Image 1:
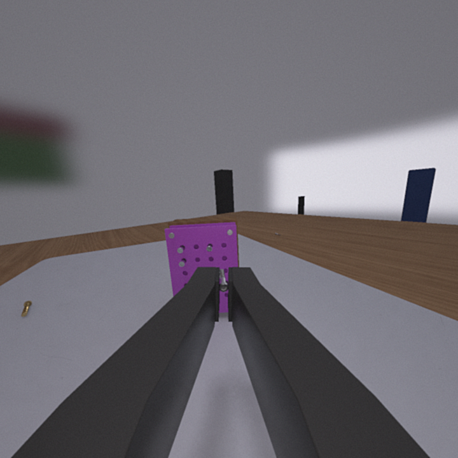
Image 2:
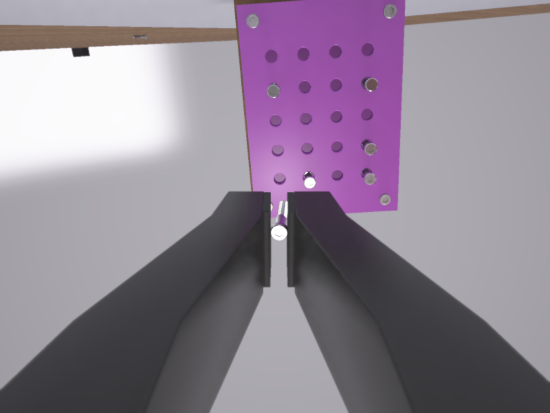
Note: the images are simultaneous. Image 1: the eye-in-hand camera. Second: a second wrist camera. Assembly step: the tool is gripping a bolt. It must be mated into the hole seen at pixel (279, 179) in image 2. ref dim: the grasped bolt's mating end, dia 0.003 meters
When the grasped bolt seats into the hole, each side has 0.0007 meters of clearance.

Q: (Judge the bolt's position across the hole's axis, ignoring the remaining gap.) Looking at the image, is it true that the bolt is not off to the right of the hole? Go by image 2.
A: No
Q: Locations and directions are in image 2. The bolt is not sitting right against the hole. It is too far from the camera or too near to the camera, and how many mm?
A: Too near to the camera, by 4.1 mm.
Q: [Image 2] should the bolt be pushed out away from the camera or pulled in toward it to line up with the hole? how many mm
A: pushed out away from the camera, 4.1 mm
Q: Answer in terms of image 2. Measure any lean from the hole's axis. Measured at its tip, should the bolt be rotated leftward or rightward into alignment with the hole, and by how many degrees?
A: Leftward, 4°
